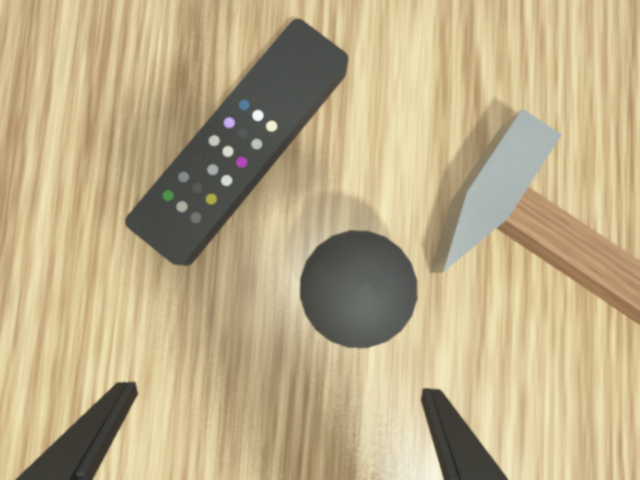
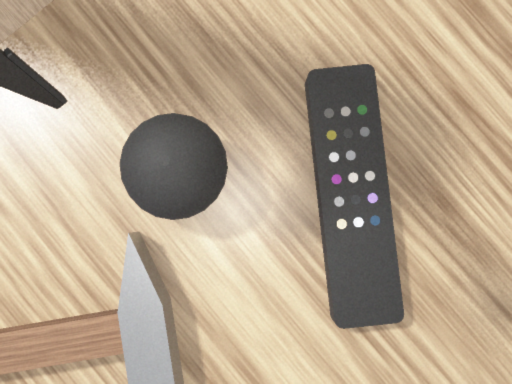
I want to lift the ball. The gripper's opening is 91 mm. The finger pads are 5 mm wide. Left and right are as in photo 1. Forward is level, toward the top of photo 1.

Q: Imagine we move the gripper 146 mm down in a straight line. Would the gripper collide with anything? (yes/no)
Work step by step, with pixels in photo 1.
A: Path of the gripper's tip: (280, 390) to (297, 331)
Height above the table: 154 mm to 9 mm
After 100 mm, a finger hits the ball at (376, 340).
Answer: yes
